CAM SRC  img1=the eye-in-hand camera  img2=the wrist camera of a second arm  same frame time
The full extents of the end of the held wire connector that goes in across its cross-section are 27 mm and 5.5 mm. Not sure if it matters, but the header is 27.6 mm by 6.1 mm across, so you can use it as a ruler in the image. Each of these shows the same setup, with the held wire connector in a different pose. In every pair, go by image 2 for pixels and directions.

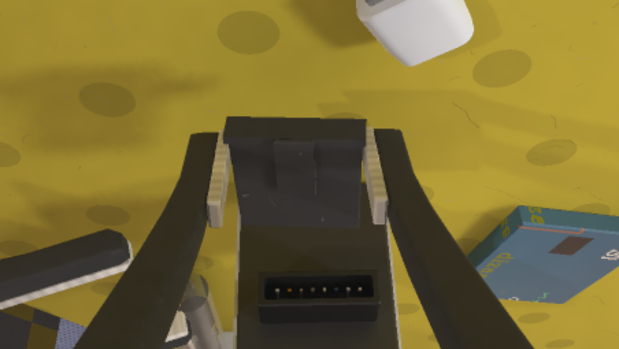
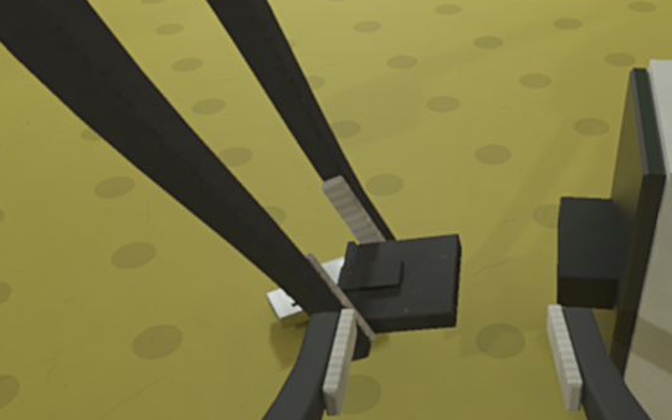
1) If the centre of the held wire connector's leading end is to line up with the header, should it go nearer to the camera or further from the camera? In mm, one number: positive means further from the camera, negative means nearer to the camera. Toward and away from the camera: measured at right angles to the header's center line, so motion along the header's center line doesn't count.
-1.3

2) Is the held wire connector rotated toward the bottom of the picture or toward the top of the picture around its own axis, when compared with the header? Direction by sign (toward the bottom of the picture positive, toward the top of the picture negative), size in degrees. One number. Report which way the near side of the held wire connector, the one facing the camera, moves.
+5

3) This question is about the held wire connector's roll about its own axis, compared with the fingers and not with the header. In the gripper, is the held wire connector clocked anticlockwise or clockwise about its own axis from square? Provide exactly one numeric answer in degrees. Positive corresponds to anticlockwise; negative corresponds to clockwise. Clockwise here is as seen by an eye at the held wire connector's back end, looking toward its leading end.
-5

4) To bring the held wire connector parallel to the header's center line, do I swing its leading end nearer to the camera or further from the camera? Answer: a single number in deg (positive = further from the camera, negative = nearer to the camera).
+5

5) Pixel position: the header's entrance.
[558, 249]

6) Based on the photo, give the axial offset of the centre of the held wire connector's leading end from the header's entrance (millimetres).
23.5 mm

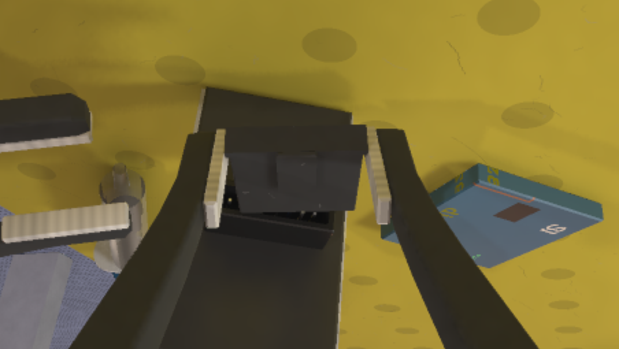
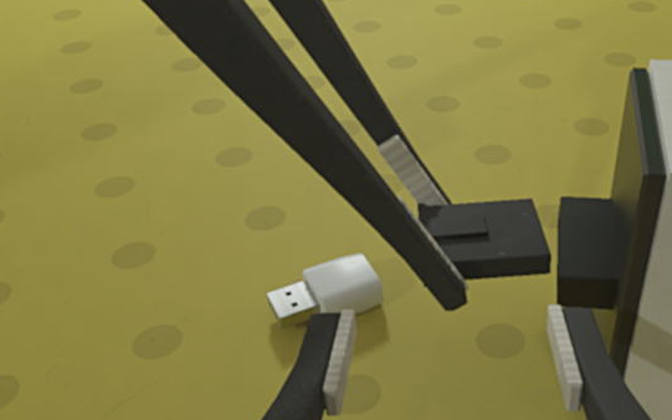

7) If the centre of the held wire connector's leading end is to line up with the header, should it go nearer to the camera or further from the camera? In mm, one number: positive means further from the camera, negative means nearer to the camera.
-3.9

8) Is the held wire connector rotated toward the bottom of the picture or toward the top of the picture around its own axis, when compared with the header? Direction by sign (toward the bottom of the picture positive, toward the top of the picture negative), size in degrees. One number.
-6

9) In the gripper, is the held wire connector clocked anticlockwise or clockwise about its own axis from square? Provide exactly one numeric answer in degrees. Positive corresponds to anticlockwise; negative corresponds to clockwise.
0

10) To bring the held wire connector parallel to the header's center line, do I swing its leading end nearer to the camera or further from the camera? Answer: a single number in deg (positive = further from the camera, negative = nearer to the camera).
-8

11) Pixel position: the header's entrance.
[558, 249]

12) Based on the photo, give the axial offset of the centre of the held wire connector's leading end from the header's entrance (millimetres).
4.1 mm

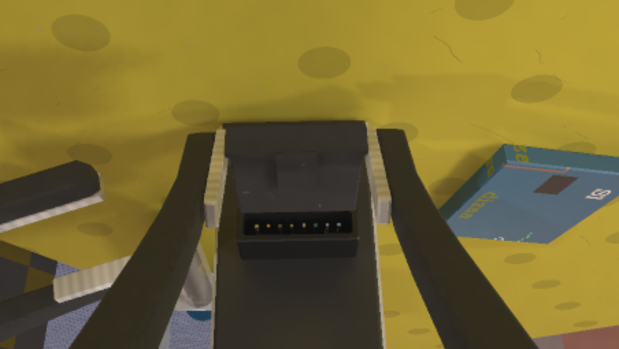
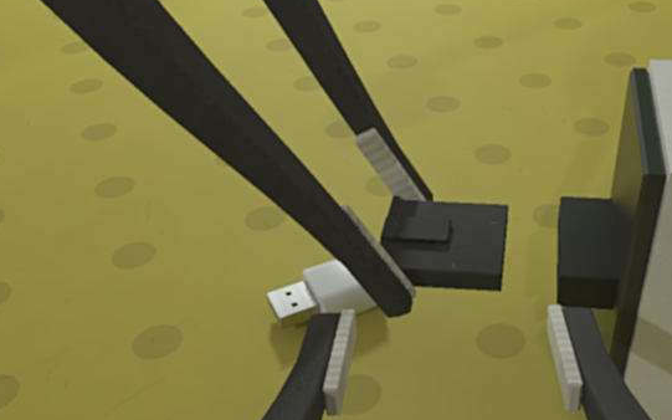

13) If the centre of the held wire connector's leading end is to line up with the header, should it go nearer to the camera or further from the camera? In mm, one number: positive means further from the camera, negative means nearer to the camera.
0.0

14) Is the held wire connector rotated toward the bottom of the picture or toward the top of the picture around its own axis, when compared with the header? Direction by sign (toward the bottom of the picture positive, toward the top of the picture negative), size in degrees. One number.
0

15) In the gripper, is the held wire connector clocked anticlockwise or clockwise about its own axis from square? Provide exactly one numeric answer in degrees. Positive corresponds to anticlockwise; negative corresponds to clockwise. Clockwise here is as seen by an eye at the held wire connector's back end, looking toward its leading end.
0

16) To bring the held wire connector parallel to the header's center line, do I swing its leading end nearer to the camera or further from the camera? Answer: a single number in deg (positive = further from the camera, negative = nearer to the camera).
0

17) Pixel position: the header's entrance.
[558, 249]

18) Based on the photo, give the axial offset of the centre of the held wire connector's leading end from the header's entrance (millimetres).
12.5 mm

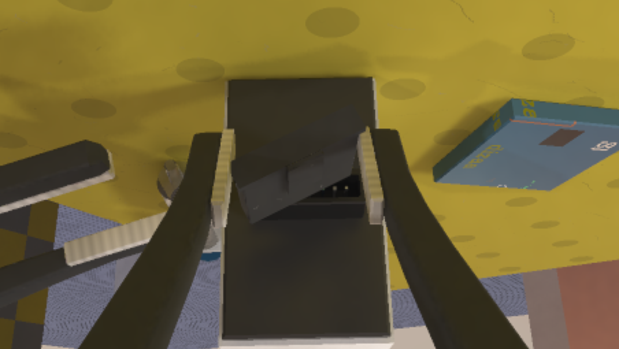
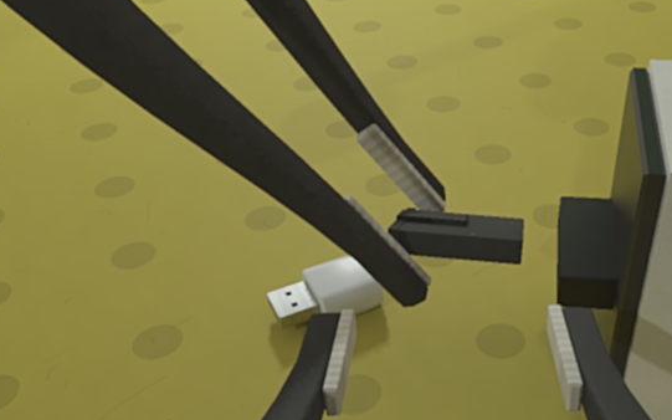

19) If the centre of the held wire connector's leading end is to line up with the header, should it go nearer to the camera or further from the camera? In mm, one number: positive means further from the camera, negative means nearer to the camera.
+4.2

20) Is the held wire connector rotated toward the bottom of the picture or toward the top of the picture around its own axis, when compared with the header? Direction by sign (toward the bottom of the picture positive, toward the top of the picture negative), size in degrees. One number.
-26

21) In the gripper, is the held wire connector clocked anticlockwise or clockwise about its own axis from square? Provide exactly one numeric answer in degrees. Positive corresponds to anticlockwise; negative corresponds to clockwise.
+26

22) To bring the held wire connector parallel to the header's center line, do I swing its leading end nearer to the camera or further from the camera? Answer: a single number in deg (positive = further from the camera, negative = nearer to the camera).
-1

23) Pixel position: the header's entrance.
[558, 249]

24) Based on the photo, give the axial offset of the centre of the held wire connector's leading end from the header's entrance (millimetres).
8.4 mm

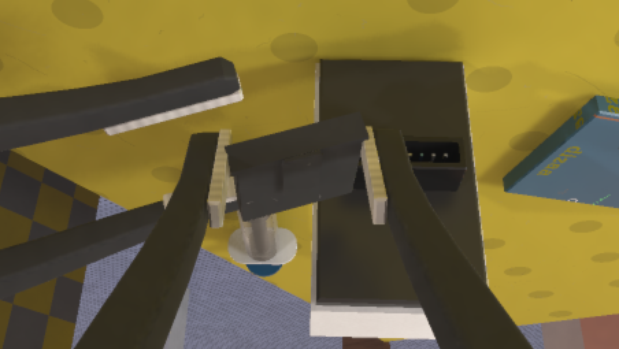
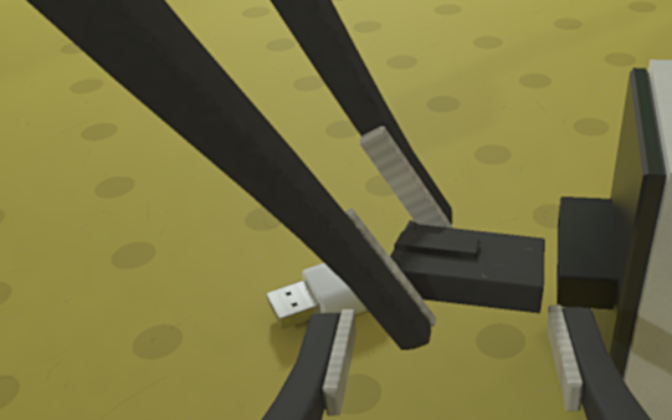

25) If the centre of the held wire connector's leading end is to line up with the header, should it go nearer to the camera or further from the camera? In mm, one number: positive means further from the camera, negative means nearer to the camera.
+30.9

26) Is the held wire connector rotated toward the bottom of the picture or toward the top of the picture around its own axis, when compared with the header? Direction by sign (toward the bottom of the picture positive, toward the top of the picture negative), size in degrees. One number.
-18

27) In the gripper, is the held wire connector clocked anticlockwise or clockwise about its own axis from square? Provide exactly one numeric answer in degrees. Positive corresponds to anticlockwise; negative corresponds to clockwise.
+16

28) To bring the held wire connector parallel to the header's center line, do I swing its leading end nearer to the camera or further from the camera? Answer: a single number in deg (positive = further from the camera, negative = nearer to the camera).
-1

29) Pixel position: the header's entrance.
[558, 249]

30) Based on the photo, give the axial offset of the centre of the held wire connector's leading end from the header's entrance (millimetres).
4.0 mm
